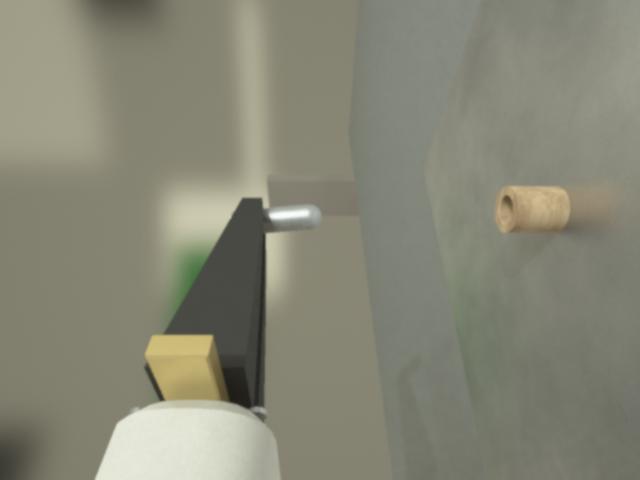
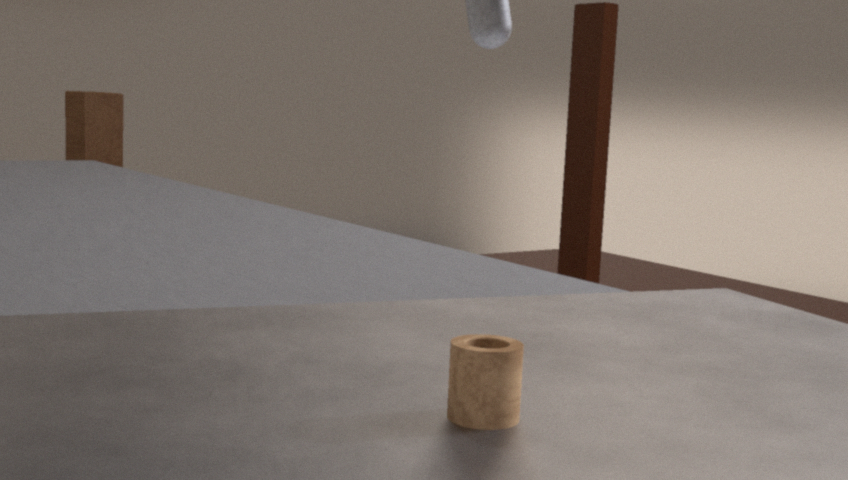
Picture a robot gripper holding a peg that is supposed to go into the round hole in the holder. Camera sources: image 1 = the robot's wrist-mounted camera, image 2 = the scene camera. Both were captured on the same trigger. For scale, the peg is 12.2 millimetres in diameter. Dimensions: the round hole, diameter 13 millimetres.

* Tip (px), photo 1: [321, 215]
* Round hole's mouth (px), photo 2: [487, 342]
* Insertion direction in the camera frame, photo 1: [1.00, 0.01, 0.02]
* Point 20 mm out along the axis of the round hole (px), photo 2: [490, 277]
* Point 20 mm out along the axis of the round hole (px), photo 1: [463, 209]
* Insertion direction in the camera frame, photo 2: [-0.05, 0.99, 0.14]
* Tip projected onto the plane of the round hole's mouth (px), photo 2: [477, 344]
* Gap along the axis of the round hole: 87 mm
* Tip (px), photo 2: [493, 48]
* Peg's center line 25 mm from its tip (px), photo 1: [270, 220]

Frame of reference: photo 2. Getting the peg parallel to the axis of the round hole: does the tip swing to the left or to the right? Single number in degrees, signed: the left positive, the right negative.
11

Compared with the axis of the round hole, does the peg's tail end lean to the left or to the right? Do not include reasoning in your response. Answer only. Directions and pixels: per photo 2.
Left
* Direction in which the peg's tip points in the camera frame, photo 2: [0.15, 0.97, 0.19]

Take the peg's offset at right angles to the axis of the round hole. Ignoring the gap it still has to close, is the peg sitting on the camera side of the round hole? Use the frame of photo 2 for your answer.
Yes

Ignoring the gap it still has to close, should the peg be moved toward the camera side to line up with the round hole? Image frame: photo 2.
No

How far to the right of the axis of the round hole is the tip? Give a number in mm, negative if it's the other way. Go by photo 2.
-3

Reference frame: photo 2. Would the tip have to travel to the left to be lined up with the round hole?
No
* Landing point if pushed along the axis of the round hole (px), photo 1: [502, 217]
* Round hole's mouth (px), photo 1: [505, 209]

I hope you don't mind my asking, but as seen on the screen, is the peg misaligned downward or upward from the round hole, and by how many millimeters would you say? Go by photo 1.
Downward, 4 mm

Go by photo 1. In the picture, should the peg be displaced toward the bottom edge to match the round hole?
No

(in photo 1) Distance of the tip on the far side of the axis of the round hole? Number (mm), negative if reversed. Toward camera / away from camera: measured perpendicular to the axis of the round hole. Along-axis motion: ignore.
2

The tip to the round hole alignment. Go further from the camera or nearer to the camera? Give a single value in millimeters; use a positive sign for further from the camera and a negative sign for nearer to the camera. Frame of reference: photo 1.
-2
